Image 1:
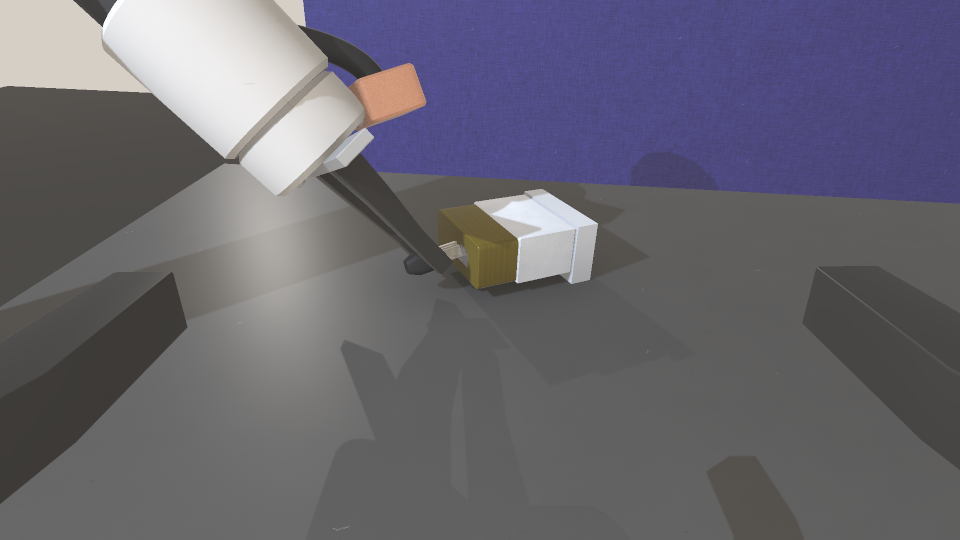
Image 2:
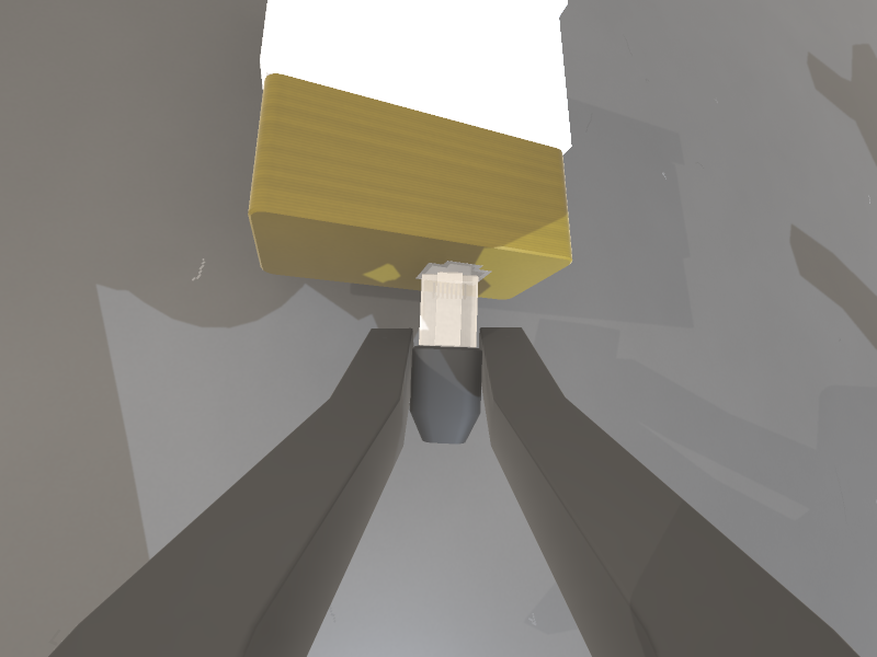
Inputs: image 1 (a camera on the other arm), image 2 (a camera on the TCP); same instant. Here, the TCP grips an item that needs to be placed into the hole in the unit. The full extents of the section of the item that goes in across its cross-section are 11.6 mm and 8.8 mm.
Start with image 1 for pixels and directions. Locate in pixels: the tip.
(458,249)
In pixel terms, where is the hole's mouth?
(462,255)
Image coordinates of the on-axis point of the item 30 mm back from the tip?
(412,265)
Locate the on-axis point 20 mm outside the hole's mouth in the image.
(432,261)
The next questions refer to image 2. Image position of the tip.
(450,277)
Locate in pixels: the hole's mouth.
(452,274)
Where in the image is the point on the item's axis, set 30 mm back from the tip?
(444,419)
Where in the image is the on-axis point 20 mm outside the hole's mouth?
(454,362)
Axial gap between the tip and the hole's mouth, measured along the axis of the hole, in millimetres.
2.3 mm
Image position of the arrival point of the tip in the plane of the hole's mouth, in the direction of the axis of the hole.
(449,267)
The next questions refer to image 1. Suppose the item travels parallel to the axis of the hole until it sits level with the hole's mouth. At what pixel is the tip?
(461,249)
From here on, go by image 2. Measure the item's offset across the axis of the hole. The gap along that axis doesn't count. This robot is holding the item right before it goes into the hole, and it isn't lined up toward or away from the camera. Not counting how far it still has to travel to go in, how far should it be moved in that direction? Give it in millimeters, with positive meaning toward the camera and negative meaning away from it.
-4.2 mm
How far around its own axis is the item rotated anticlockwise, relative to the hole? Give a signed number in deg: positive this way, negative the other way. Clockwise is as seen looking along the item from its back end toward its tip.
+21
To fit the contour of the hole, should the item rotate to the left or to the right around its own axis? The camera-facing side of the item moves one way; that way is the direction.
right
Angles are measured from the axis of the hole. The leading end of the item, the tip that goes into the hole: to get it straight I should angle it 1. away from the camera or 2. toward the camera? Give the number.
1
